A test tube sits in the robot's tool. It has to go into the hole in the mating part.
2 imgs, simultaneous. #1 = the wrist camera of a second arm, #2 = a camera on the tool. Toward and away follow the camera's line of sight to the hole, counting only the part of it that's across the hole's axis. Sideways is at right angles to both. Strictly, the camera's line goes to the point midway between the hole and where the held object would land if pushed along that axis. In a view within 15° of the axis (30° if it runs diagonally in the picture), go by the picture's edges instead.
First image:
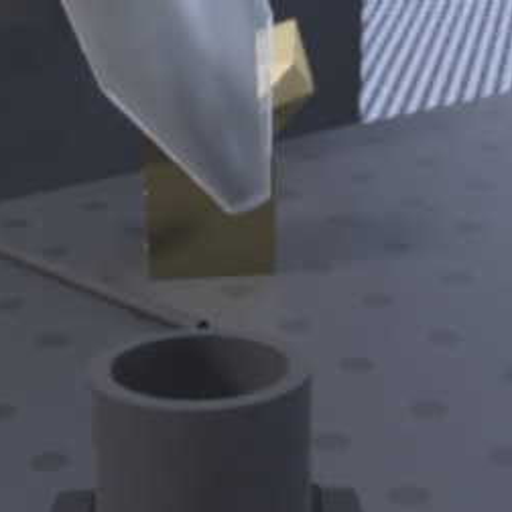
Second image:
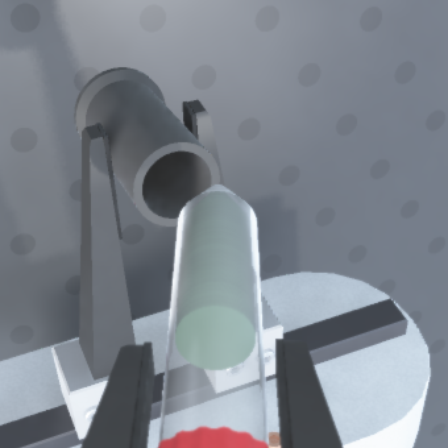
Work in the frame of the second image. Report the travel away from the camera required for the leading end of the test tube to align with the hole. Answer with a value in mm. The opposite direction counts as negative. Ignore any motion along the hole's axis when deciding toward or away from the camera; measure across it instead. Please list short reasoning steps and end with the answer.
The second image: tip at (218, 192), hole at (177, 185)
The first image: tip at (249, 204), hole at (199, 366)
Let g be the gap along the axis, d the offset away from the second image's camera, and s the offset to the right in the second image
s ≈ 4.5 mm
In the second image it looks 5.0 mm out along the axis: 0.52 g + 0.85 d - 0.02 s = 5.0
In the first image it looks 11.0 mm out along the axis: 0.93 g - 0.32 d + 0.16 s = 11.0
Solving: g = 10.8 mm, d = -0.6 mm
So: 0.6
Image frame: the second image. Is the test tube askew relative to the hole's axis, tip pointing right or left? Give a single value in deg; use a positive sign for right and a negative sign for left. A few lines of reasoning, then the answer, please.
Tip at (218, 192)
50 mm back along its center line: (214, 392)
If it were straight, that would be at (367, 364)
The difference has a component of 133.4 px left
At about 8.32 px/mm, that's 133.4 / 8.32 = 16.0 mm
Its back end leans asin(16.0 / 50) = 19° that way, so its tip points right
So: 19
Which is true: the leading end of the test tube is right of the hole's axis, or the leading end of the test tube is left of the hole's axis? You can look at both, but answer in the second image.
Right
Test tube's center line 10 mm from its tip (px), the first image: (191, 65)
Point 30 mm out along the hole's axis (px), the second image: (243, 268)
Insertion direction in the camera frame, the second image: [-0.37, -0.51, 0.78]
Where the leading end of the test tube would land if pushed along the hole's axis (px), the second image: (195, 166)
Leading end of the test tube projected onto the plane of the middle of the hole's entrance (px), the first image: (251, 352)
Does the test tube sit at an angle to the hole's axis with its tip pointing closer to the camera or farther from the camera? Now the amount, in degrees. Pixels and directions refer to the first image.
1 degree closer
